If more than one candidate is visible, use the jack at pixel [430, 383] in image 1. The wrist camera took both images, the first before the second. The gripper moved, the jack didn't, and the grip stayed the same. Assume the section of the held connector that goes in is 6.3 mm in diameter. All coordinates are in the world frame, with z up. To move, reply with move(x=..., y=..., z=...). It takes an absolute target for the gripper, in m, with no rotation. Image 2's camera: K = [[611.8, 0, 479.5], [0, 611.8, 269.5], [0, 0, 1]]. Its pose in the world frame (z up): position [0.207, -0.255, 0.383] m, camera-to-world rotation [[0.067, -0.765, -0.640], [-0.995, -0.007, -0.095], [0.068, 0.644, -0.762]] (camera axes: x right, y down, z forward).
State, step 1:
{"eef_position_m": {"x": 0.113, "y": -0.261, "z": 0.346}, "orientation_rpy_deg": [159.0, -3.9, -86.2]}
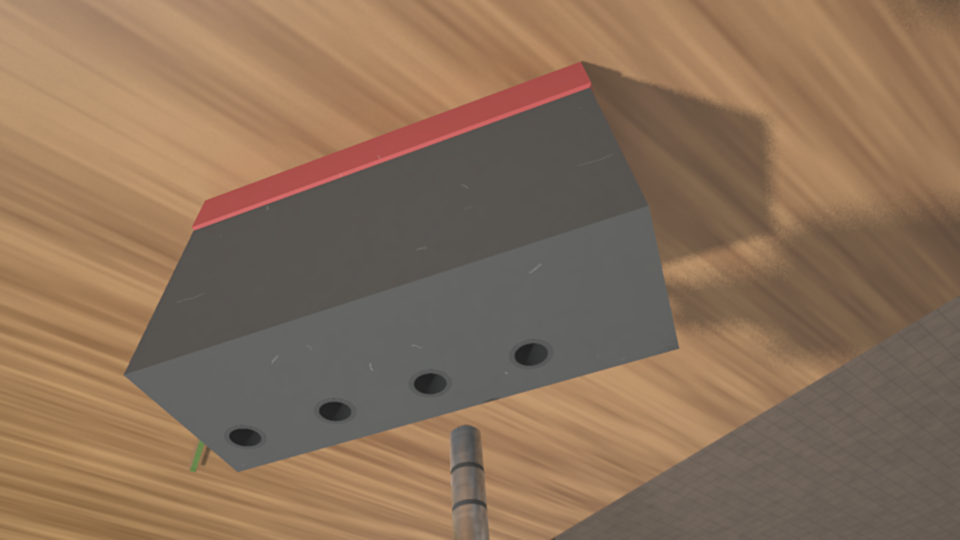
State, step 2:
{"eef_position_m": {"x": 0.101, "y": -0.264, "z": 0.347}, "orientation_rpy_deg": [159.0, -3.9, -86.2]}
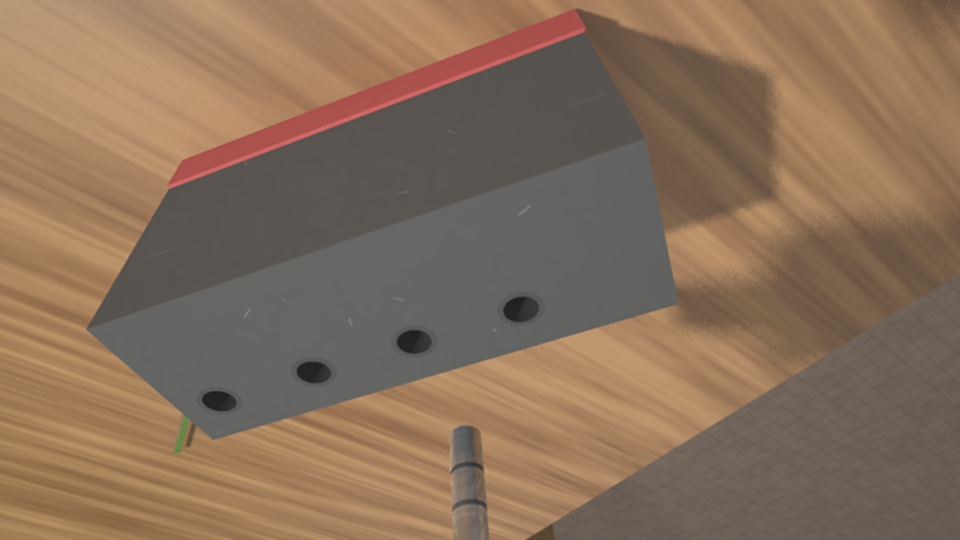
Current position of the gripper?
{"x": 0.101, "y": -0.264, "z": 0.347}
